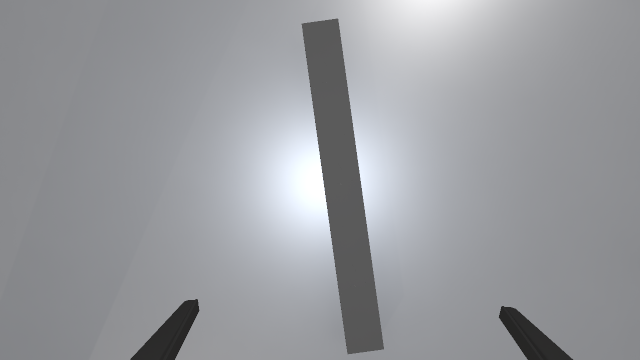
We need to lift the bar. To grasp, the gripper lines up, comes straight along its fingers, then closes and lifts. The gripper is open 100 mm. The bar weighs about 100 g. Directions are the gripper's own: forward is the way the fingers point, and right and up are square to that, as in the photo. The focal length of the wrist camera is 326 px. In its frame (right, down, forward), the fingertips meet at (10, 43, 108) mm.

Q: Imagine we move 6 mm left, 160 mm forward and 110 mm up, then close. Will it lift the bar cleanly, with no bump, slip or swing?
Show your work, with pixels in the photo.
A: Open fingertips: (256, 8) and (404, 10)
Their height above the table: 30 mm
Way in: clear.
Between the pads: nothing. They close 32 mm to the side of it.
Answer: No
